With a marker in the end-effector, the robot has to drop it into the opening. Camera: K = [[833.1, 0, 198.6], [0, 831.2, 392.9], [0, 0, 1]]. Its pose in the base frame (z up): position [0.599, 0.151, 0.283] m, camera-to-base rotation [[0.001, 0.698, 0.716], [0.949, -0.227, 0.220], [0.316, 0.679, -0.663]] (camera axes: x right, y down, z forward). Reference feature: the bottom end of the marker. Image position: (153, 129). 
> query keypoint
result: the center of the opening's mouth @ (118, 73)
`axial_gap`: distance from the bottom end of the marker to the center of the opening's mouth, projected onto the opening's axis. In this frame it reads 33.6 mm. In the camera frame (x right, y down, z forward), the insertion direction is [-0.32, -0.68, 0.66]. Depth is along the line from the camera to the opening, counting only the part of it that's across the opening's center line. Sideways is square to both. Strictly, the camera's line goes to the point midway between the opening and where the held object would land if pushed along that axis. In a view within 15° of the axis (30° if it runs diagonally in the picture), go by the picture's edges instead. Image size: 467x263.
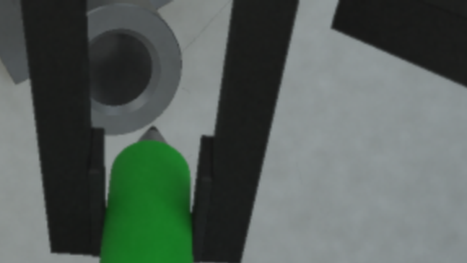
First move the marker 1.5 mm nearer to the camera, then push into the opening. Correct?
Not yet. That move goes the wrong way. Swing the marker's tail end 15° to the right and 10° further from the camera, pivoting on its leading end. Shift the marker 1.5 mm further from the camera. Then push it straight in.
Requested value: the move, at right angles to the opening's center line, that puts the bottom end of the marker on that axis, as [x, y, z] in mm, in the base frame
[1.5, 0.4, 0.0]
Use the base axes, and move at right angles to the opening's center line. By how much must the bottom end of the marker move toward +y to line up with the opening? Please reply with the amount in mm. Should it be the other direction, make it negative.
0.4
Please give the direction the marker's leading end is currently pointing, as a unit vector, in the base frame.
[0.04, 0.30, -0.95]
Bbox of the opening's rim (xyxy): [81, 36, 154, 108]
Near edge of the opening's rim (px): (99, 42)
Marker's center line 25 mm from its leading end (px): (150, 183)
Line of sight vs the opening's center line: 27°
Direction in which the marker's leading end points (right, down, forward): [-0.02, -0.69, 0.73]
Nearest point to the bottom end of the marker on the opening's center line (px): (154, 134)
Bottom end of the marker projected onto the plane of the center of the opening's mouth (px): (116, 68)
